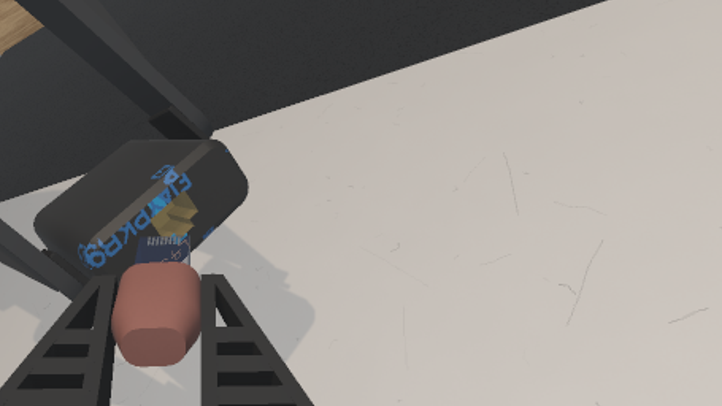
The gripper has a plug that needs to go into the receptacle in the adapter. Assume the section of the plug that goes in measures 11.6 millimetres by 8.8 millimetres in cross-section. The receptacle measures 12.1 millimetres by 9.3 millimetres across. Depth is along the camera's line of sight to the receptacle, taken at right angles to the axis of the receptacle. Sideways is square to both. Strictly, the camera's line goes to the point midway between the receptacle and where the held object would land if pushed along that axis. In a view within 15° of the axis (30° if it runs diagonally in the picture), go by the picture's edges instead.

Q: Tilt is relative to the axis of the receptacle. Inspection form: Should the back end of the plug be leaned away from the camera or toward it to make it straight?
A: The back end should be leaned 20° away from the camera.
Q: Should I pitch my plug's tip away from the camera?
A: No.
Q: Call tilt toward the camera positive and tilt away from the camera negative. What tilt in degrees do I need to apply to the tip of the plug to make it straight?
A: +20°
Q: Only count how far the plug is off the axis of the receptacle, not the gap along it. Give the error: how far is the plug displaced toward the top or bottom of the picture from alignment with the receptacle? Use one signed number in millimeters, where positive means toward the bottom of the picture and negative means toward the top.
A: +8.2 mm
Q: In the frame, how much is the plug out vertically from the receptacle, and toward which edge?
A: 8.2 mm, toward the bottom edge
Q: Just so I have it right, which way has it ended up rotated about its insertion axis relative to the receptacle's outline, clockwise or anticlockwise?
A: Clockwise
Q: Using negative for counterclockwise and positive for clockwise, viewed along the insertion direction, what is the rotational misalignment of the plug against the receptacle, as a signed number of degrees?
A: +29°
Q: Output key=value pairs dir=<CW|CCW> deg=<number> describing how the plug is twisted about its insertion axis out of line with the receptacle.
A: dir=CW deg=29
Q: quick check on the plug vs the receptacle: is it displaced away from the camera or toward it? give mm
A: toward the camera, 5.2 mm
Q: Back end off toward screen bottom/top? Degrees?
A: Toward screen bottom, 28°
